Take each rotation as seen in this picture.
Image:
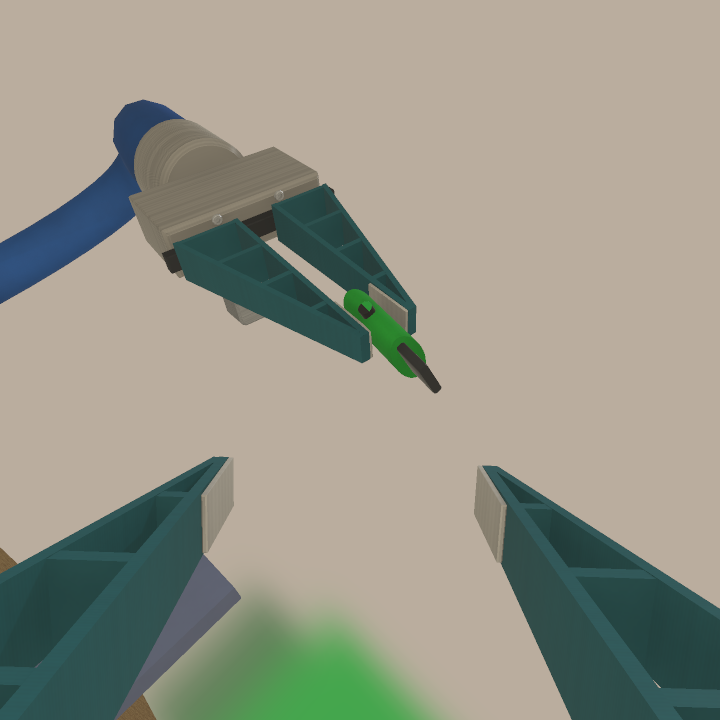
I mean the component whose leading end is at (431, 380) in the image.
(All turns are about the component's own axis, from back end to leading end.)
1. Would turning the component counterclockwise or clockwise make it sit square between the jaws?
clockwise
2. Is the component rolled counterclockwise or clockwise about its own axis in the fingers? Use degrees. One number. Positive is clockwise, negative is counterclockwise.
-25
